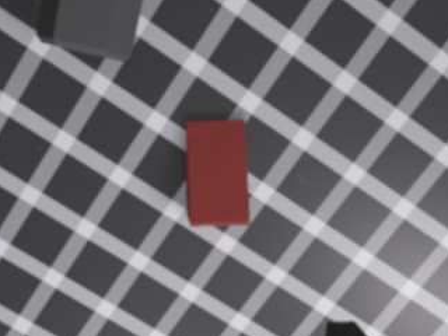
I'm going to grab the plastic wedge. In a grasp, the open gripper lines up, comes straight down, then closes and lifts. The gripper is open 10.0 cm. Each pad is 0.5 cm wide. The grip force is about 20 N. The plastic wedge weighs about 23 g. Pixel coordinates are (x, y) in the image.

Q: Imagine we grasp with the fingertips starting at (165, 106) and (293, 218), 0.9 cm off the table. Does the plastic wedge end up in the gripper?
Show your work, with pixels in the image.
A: Way in: clear.
The fingers overlap it by 0.7 cm from their tips.
They meet a corner or a slope.
That's too steep for friction to hold.
Answer: No
